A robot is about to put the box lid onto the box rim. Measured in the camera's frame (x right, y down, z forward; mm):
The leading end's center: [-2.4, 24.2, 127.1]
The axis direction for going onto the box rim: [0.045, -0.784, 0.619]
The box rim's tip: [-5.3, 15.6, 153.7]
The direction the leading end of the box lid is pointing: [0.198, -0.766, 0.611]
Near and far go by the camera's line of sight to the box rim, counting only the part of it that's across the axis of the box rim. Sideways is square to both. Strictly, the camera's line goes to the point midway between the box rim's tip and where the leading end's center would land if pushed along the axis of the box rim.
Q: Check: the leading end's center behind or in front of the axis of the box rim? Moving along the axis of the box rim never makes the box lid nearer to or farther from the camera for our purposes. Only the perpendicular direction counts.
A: In front

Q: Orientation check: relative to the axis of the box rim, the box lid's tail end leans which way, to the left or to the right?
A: Left

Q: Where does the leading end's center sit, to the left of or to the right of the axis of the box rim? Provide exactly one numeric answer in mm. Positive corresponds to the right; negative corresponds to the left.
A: +3.0
